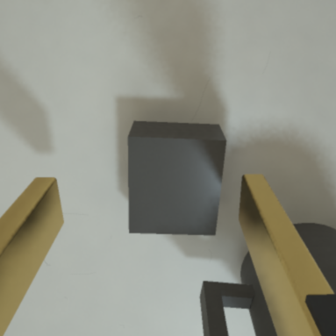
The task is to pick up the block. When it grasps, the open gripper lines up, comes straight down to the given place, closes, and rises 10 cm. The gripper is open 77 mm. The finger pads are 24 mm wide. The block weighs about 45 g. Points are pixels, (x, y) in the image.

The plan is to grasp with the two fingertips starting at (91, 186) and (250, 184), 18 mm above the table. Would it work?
Yes.
